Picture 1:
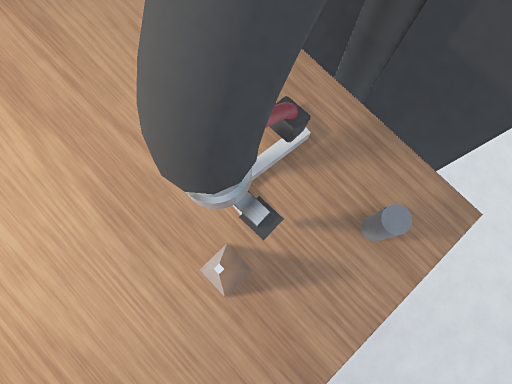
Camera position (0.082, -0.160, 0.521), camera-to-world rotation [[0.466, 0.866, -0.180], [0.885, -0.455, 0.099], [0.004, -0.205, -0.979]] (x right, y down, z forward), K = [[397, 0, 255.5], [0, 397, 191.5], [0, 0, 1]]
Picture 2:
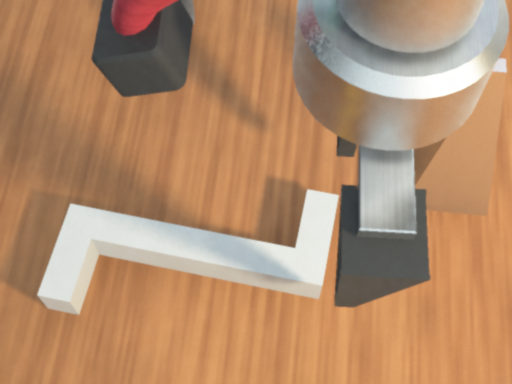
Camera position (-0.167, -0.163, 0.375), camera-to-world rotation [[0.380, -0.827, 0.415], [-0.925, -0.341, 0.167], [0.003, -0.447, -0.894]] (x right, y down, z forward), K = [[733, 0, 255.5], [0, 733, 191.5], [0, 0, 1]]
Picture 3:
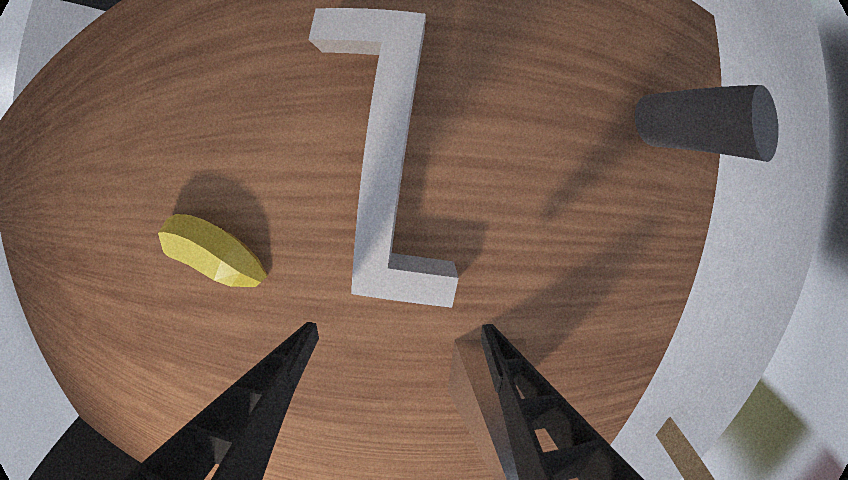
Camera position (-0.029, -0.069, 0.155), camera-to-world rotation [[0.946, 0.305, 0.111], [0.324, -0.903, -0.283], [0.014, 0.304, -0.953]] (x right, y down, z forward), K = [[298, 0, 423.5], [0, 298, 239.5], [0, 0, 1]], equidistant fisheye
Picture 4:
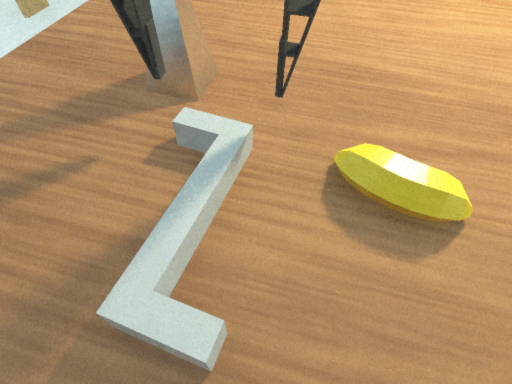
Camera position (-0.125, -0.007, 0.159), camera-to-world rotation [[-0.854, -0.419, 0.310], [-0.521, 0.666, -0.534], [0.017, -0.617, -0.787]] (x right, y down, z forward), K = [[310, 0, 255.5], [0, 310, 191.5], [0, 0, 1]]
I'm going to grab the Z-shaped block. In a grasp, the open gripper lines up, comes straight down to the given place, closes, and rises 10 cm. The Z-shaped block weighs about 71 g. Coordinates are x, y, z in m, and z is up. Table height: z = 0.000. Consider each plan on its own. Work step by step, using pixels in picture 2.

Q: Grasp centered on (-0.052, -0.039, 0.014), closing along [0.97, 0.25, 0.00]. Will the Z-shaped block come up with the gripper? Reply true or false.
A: Open fingertips: (105, 306) and (137, 175)
Their height above the table: 0.014 m
Way in: clear.
The fingers overlap it by 0.008 m from their tips.
Width at the pads: 0.016 m
Once gripped, the pads press on it head-on.
Weight: about 71 g
Center of mass: (194, 251), 0.040 m horizontally from the middle of where it's gripped
The pads can hold that.
Answer: true

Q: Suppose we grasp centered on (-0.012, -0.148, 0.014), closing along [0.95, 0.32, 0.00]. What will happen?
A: Open fingertips: (337, 316) and (339, 183)
Their height above the table: 0.014 m
Way in: clear.
The fingers overlap it by 0.008 m from their tips.
They only catch its edge, so the first finger pushes it aside.
Answer: A finger catches its edge, and pushes it aside.

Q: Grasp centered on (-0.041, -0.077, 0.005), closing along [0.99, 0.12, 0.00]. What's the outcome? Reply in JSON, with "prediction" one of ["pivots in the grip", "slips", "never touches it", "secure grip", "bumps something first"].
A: Open fingertips: (173, 317) and (216, 191)
Their height above the table: 0.005 m
Way in: clear.
The fingers overlap it by 0.017 m from their tips.
Width at the pads: 0.017 m
Once gripped, the pads press on it head-on.
Weight: about 71 g
Center of mass: (194, 251), 0.001 m horizontally from the middle of where it's gripped
The pads can hold that.
Answer: {"prediction": "secure grip"}

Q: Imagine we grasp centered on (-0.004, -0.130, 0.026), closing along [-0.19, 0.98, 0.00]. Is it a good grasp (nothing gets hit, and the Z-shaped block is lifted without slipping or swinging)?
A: Open fingertips: (242, 199) and (385, 225)
Their height above the table: 0.026 m
Way in: clear.
Between the pads: nothing. They close 0.004 m short of it.
Answer: No
